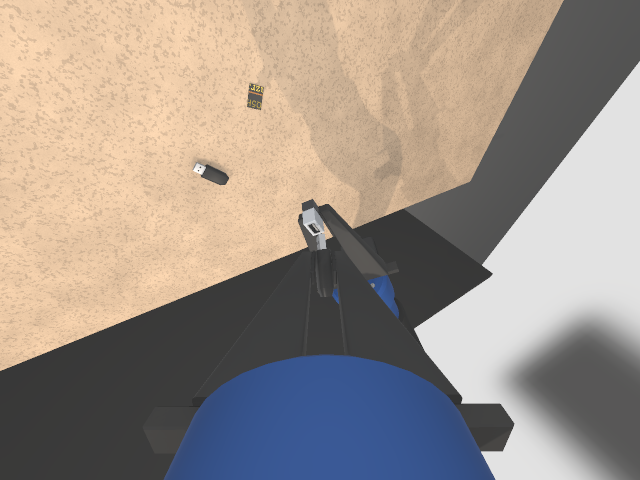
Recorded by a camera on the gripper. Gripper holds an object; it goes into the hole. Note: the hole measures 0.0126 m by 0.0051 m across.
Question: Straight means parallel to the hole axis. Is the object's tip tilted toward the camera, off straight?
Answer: Yes.

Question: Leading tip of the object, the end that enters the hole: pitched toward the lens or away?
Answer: Toward the lens

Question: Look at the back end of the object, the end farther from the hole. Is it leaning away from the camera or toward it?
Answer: Away

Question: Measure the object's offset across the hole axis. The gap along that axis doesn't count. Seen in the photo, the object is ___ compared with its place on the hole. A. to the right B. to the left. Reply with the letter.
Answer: A

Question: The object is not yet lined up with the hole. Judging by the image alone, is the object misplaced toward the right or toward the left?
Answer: Toward the right

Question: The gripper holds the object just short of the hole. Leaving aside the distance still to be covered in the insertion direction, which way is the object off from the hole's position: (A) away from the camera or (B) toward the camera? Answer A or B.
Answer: B

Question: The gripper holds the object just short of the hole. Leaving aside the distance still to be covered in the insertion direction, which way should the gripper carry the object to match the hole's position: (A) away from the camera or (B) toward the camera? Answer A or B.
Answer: A
